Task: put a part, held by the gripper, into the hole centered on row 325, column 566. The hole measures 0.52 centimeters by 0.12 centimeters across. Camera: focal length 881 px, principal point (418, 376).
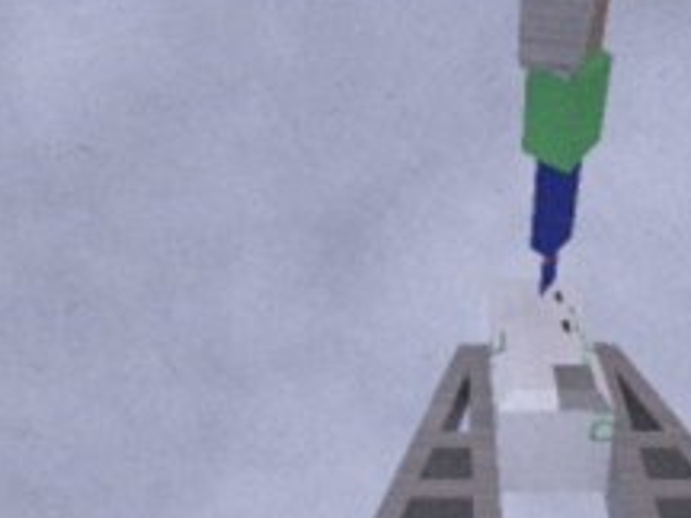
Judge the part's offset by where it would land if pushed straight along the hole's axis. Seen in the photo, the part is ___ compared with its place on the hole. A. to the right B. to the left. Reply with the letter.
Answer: B

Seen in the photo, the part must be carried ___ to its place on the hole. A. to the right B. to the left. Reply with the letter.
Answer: A

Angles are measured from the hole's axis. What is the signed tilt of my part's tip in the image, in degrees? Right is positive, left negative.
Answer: -2°

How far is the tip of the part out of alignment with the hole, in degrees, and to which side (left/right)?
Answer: 2 degrees, left

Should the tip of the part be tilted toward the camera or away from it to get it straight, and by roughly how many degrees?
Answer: Toward the camera, 26°

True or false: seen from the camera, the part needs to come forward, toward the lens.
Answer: True

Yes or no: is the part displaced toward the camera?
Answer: No
